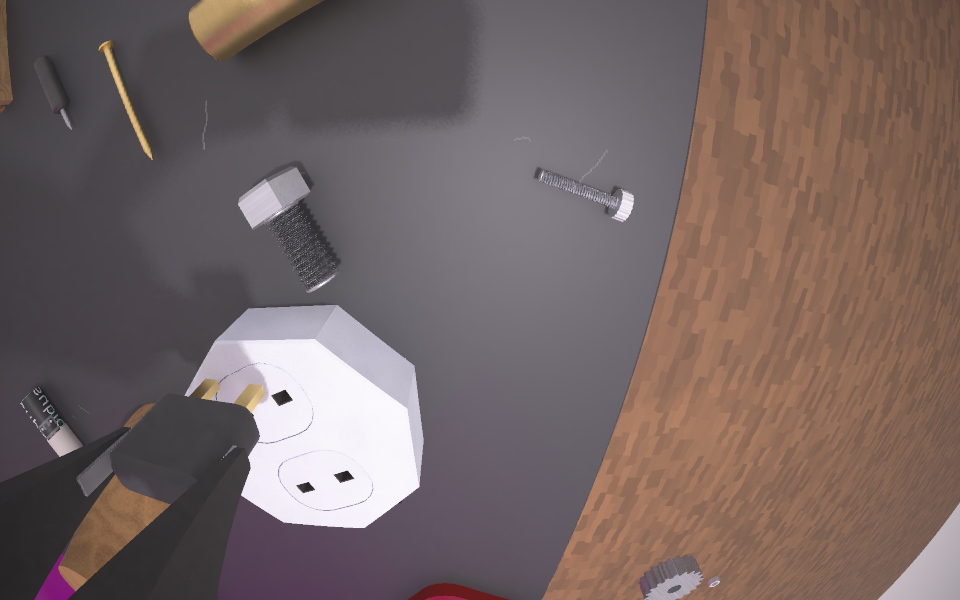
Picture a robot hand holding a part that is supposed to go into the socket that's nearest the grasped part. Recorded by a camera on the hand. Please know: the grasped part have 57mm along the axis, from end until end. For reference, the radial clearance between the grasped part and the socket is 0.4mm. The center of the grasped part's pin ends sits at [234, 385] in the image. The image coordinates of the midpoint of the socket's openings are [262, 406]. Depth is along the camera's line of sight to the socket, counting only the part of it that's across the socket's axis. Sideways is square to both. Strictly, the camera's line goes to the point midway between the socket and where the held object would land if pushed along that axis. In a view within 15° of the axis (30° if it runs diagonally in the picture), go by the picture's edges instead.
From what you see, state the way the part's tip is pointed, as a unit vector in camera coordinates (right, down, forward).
[0.04, -0.40, 0.91]
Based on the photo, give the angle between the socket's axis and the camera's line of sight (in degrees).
44
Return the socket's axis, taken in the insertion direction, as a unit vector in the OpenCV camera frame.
[-0.04, -0.37, 0.93]
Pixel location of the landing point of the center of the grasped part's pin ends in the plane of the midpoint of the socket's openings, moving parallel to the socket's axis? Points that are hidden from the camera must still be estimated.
[237, 382]
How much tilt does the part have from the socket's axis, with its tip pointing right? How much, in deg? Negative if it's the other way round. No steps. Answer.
2
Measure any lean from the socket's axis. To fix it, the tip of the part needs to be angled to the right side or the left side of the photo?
It needs to be angled to the left side.
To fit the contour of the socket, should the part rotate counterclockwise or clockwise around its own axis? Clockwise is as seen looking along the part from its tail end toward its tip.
counterclockwise
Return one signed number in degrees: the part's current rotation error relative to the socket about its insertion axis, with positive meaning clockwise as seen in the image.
24
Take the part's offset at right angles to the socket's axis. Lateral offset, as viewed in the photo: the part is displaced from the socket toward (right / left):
Left
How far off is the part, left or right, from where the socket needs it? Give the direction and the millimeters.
13.7 mm left
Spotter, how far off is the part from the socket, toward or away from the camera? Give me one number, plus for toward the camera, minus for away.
+1.9 mm
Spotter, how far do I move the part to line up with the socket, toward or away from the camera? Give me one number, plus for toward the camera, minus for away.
-1.9 mm
